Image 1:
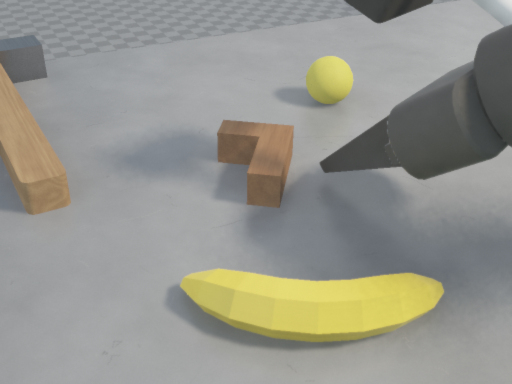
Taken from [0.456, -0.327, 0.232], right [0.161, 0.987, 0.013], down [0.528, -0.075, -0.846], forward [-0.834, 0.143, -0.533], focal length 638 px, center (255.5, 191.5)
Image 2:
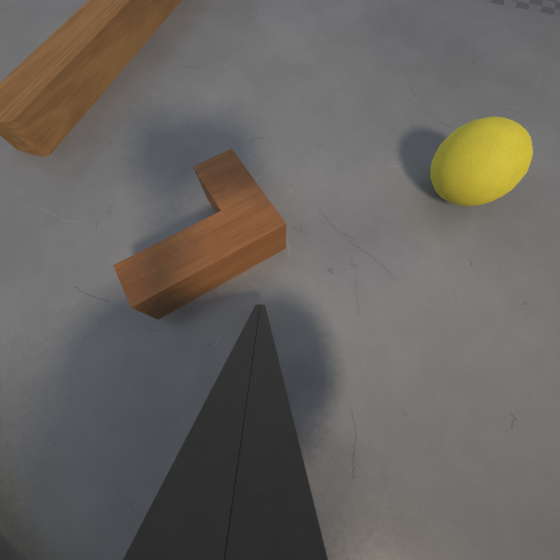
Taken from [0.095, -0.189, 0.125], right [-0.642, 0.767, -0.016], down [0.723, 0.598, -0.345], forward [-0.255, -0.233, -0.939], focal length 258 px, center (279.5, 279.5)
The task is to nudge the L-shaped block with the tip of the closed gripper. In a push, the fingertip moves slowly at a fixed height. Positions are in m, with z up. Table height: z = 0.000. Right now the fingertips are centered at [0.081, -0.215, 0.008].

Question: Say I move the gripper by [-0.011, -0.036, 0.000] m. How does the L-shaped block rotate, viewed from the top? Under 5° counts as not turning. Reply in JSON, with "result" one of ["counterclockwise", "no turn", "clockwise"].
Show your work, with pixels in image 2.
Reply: The push goes from [261, 310] to [221, 248].
In image 2, it goes mostly up.
The center of mass is at [216, 236]. Projected to the push's height, it's at [218, 240].
The push's line passes through the center of mass.
Pushing up, through the center of mass, slides it with almost no turn.
Answer: {"result": "no turn"}
